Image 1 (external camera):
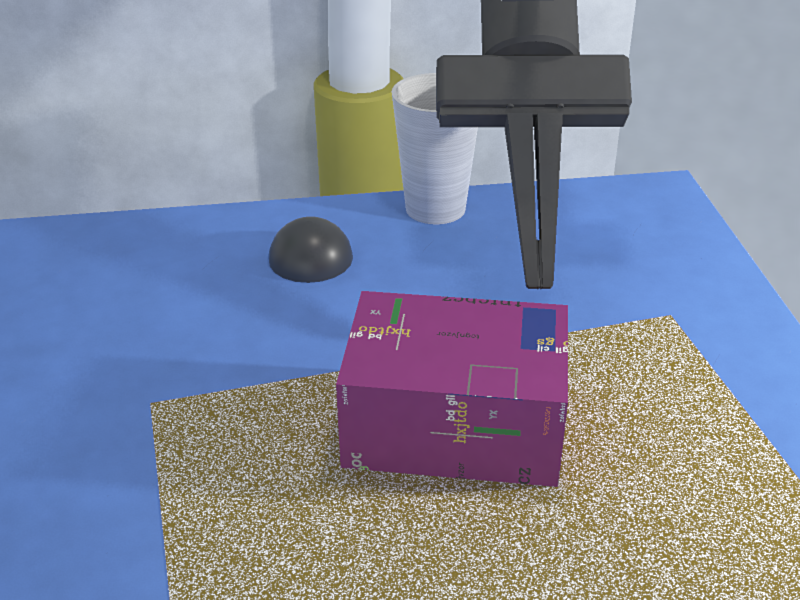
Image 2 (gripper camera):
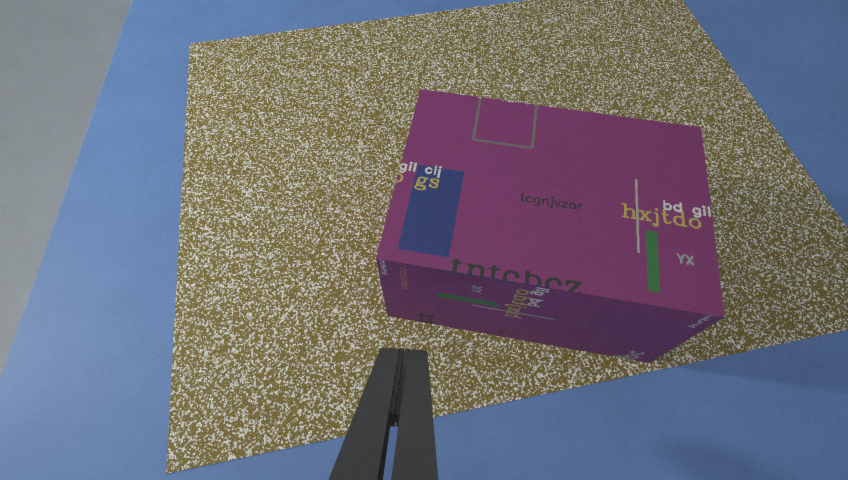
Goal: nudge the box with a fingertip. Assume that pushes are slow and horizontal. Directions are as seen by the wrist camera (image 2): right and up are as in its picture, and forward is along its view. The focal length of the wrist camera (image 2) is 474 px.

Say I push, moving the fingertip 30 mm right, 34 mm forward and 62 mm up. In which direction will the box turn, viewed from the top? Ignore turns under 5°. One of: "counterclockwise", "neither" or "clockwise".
clockwise

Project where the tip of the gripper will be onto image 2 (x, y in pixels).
(474, 195)

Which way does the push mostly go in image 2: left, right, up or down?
up

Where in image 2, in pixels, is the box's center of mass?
(535, 226)
